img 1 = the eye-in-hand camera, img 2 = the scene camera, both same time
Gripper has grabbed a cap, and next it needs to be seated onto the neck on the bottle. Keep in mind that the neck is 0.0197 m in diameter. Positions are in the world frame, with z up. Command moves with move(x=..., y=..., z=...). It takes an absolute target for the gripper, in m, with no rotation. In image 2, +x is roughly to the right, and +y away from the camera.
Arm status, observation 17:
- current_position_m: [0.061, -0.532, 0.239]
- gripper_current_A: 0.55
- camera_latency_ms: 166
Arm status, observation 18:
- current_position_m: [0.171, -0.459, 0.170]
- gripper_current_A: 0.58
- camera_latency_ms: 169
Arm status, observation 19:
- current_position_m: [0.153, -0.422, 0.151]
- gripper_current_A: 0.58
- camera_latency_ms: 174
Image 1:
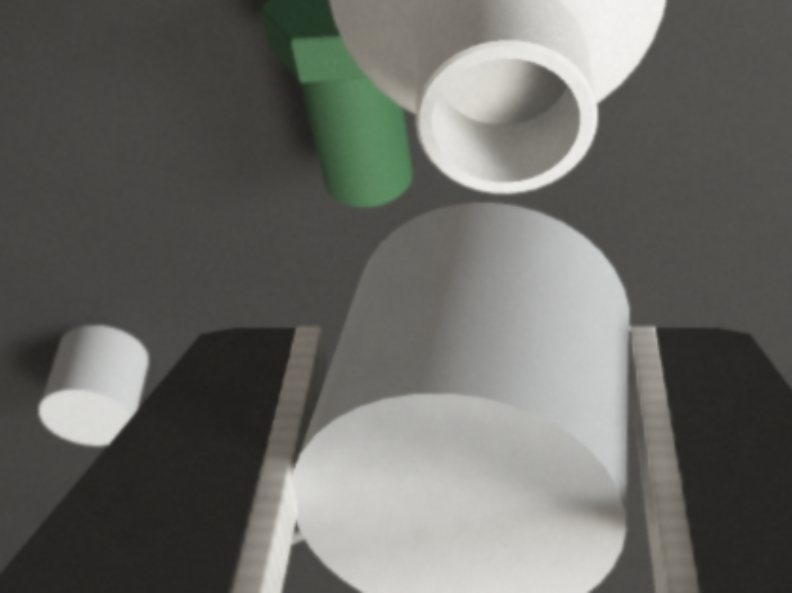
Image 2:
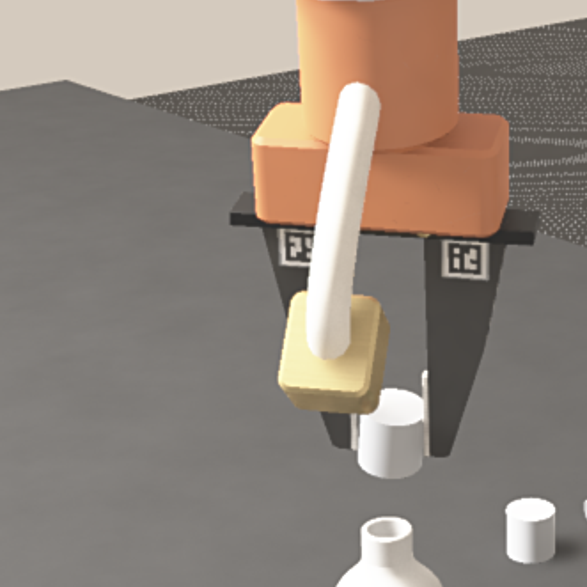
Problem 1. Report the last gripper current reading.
0.58 A
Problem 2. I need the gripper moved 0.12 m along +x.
move(x=0.273, y=-0.422, z=0.151)
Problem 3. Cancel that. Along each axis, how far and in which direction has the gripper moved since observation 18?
[-0.018, 0.037, -0.019]
